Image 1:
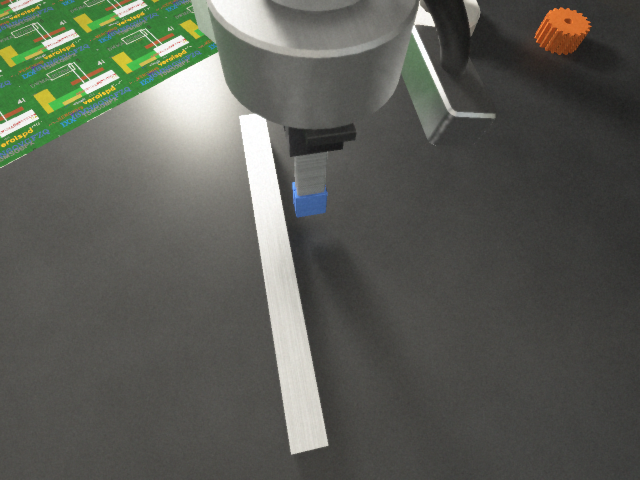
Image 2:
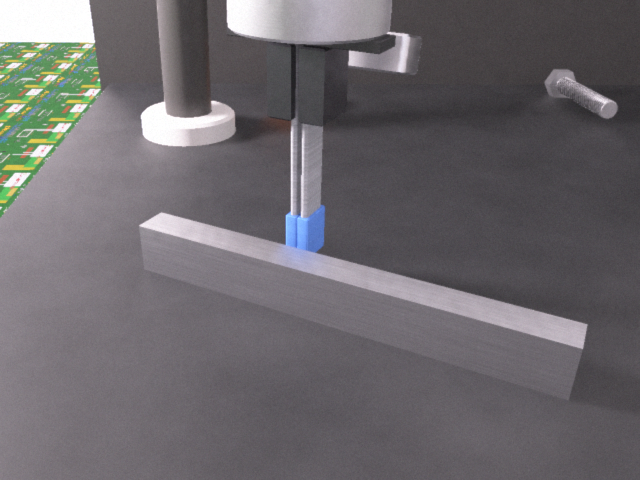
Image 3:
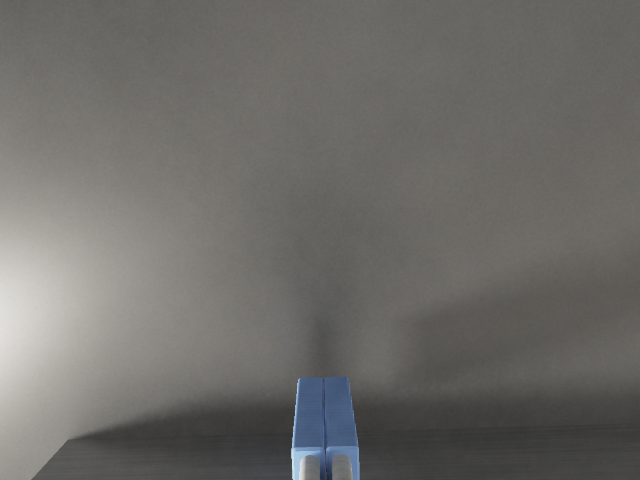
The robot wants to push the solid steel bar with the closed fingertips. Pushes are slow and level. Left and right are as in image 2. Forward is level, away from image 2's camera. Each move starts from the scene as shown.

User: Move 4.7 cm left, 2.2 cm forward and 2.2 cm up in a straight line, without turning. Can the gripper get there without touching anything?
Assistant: Yes

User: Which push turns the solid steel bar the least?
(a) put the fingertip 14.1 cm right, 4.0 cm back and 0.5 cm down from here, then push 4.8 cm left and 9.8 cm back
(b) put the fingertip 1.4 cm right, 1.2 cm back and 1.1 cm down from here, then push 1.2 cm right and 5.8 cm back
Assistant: (b)

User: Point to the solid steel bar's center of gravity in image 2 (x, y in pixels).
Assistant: [336, 293]

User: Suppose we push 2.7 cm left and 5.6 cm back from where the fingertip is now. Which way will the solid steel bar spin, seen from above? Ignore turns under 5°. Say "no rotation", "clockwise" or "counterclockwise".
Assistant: counterclockwise

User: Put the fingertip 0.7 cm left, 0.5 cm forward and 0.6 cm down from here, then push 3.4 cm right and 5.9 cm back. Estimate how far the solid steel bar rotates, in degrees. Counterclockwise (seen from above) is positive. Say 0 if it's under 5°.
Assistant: 0

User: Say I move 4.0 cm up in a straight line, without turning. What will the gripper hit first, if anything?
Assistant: Nothing

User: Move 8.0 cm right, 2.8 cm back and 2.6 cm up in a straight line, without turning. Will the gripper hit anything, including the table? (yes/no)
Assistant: no

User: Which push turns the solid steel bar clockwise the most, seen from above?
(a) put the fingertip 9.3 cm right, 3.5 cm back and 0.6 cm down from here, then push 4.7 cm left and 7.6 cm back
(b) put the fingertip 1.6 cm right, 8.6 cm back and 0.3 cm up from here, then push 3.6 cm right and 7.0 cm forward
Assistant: (a)
